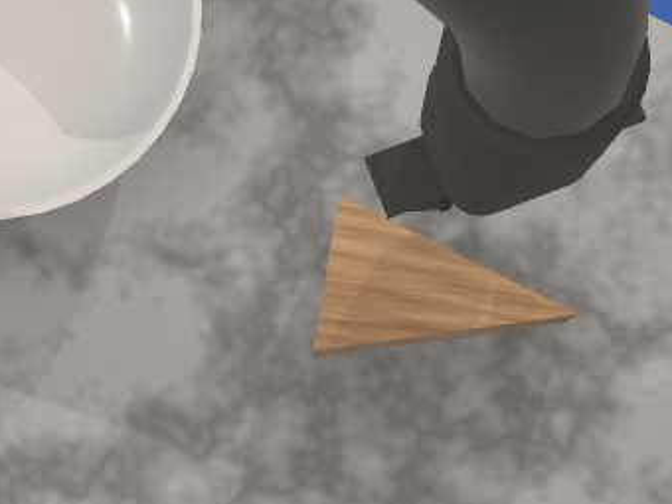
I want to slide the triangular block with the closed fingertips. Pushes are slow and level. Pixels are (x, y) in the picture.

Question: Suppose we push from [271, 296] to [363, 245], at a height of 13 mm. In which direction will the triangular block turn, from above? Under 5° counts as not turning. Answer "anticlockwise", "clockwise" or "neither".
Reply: clockwise
